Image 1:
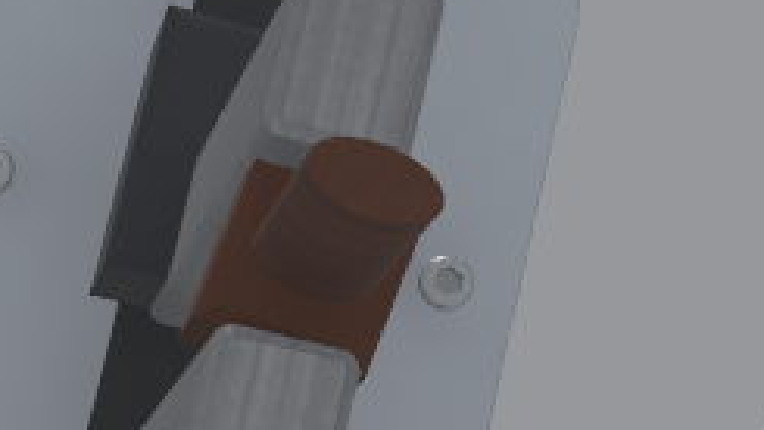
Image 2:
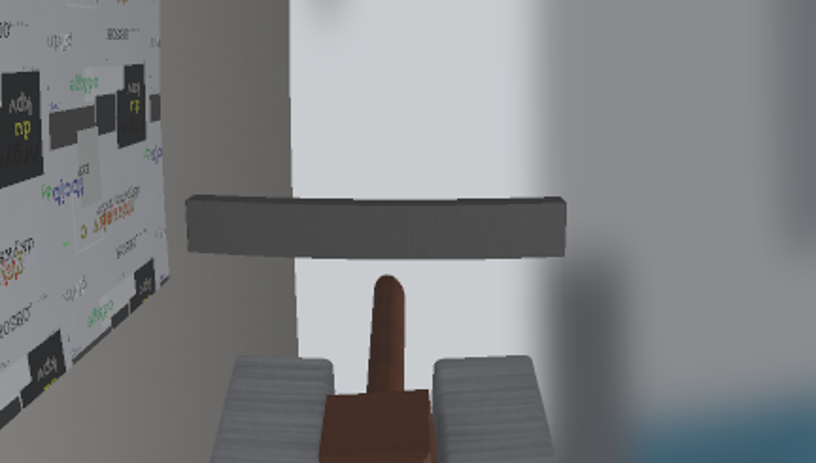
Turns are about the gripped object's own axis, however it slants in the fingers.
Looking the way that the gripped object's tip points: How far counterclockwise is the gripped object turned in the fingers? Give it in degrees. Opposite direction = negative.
8
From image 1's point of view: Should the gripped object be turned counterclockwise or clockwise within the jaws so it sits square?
counterclockwise
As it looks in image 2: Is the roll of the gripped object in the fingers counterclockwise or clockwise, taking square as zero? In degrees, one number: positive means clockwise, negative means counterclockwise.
-8
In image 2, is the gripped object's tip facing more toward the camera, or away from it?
away
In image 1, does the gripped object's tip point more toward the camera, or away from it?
toward
